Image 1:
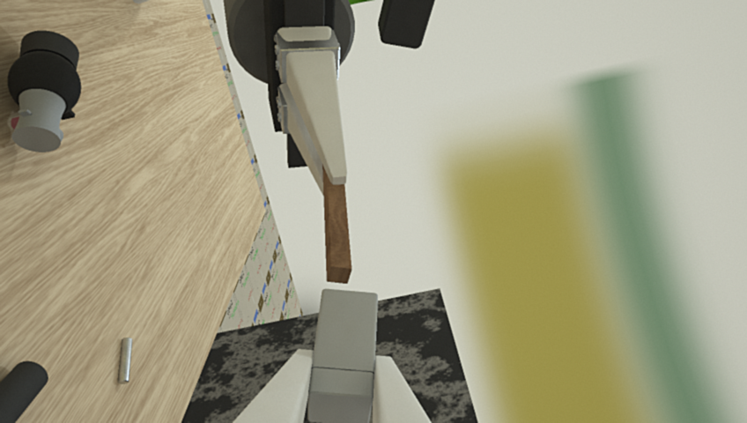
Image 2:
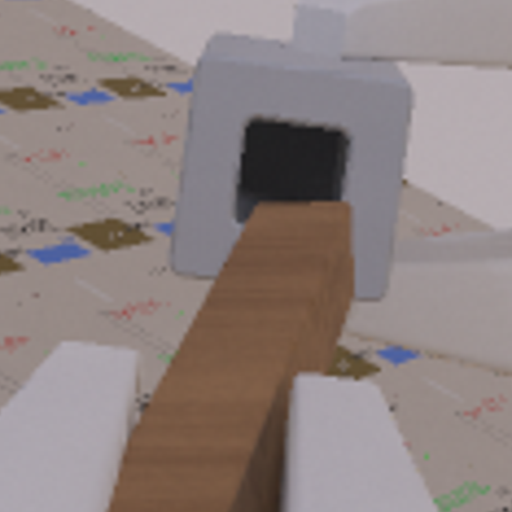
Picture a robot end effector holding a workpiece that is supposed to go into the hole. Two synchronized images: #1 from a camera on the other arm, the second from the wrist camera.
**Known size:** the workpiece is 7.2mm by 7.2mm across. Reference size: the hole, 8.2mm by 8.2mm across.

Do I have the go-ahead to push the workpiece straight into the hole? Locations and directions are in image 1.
No. Tilt the workpiece's back end 7° to the right and 6° nearer to the camera, pivoting on its tip. Twist it 10° clockwise, as seen from its back end. Shift the workpiece 4 mm to the right and 1 mm further from the camera. Then guide it straight in.
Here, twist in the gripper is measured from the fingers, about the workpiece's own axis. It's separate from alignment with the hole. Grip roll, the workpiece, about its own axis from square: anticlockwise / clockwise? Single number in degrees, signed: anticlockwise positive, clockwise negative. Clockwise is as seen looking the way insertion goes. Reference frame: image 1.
10
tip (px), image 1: [339, 275]
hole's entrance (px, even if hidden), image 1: [348, 306]
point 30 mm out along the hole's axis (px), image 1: [355, 237]
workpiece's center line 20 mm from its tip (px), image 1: [336, 234]
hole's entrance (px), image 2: [291, 178]
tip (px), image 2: [304, 251]
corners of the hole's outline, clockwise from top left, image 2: [246, 117], [351, 132], [336, 238], [231, 224]
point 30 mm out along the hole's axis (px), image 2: [292, 222]
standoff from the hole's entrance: 11 mm
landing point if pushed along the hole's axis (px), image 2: [303, 233]
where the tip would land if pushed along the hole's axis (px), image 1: [336, 302]
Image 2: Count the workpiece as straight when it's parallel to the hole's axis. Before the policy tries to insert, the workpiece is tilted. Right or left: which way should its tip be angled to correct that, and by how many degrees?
Left, 6 degrees
